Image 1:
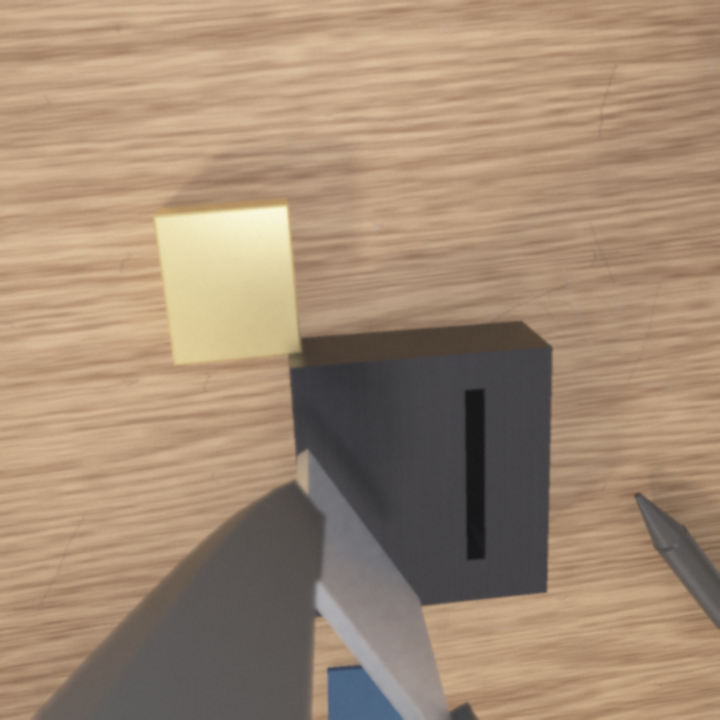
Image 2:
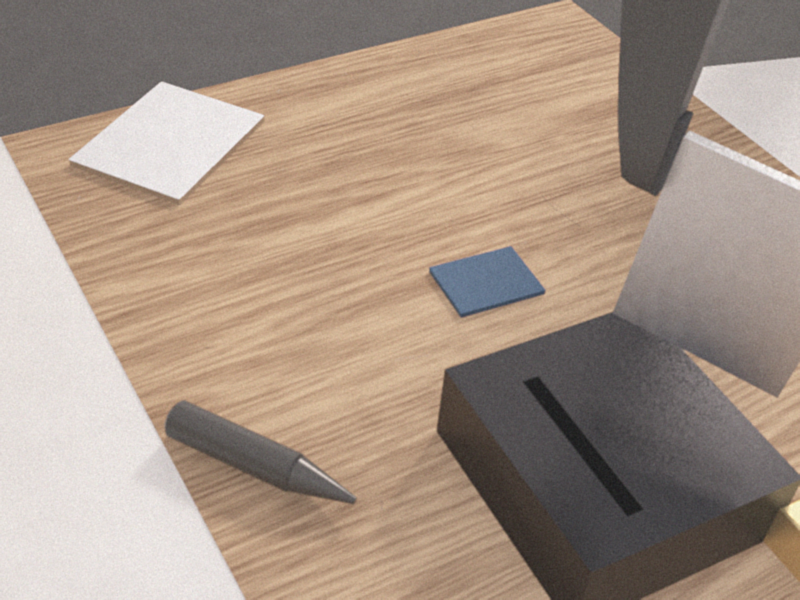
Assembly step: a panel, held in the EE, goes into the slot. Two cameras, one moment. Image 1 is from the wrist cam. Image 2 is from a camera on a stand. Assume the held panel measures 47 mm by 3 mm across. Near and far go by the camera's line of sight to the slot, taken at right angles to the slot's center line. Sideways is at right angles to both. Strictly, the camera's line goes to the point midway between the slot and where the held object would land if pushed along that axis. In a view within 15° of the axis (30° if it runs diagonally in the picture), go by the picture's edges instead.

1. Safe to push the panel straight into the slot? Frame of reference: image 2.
No. Tilt the panel's back end 5° left, pivoting on its leading end. Twist it 31° clockwise, as seen from its back end. Move the panel 20.9 mm left and 25.5 mm to the near side. Then push it straight in.
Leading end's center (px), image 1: (359,528)
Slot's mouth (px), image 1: (475,477)
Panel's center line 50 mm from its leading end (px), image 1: (377,645)
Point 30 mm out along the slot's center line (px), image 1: (507,533)
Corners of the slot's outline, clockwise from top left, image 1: (465,390), (484,388), (485,558), (467,560)
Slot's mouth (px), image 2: (580,441)
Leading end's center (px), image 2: (694,351)
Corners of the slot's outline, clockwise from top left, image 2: (522,381), (538,375), (643,508), (627,515)
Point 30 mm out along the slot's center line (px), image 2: (602,363)
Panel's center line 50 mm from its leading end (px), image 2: (766,210)
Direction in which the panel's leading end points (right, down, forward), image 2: [-0.14, 0.68, 0.72]
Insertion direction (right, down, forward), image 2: [-0.06, 0.72, 0.69]
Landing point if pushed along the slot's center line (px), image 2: (677,400)
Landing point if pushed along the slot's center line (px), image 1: (351,492)
